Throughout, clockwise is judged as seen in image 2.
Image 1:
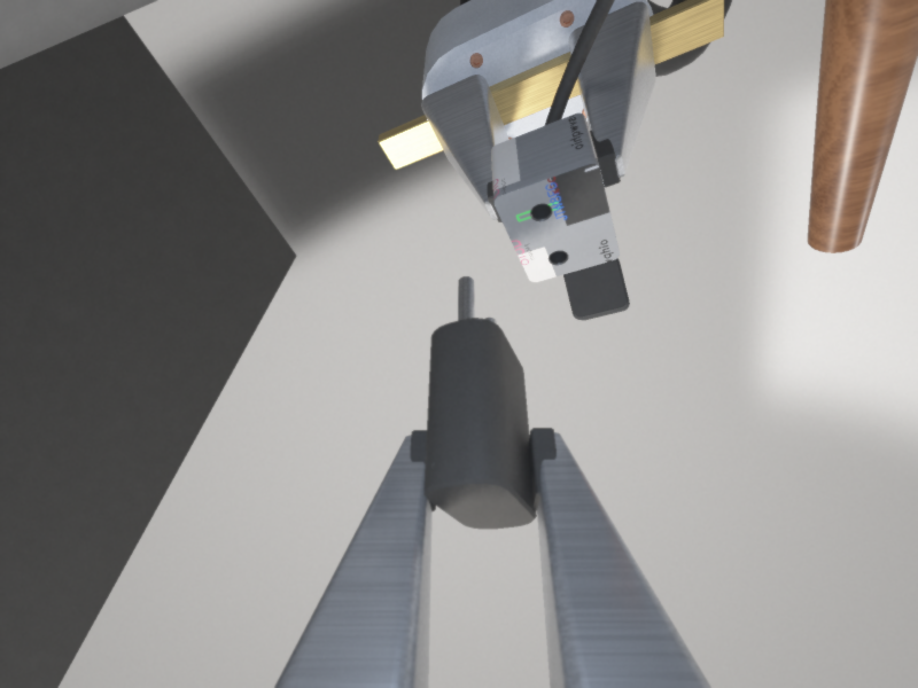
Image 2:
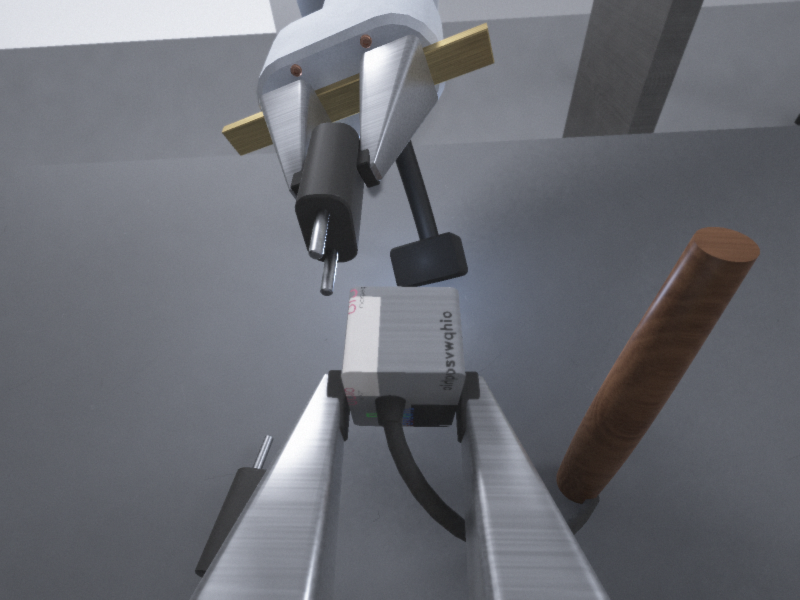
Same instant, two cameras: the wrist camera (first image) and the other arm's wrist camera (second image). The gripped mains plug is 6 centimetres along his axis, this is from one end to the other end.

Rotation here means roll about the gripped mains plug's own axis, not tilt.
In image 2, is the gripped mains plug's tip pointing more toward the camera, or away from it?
Toward
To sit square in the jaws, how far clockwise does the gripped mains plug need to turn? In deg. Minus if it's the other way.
-19.2
